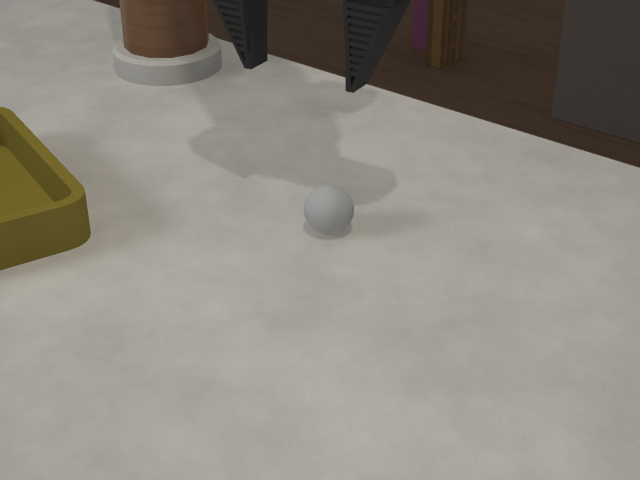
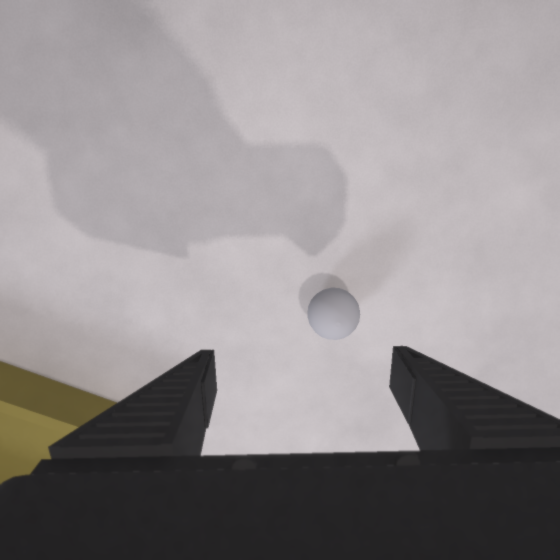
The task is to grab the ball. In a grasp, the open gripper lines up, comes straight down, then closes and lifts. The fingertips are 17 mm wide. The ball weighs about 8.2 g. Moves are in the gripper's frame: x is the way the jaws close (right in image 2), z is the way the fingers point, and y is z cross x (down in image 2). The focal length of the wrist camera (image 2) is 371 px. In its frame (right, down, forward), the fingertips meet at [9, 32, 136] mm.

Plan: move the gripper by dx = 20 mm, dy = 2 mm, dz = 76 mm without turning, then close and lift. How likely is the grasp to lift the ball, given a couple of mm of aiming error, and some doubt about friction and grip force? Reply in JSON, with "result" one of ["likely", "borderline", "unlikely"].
{"result": "likely"}

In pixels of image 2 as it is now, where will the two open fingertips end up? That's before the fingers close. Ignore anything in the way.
[271, 298] and [384, 296]

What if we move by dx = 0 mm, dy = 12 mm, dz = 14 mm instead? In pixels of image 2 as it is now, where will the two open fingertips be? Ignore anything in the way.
[222, 376] and [377, 373]

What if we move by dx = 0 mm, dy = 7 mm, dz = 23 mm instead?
[224, 354] and [373, 352]

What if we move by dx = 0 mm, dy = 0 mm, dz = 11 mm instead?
[220, 354] and [382, 351]
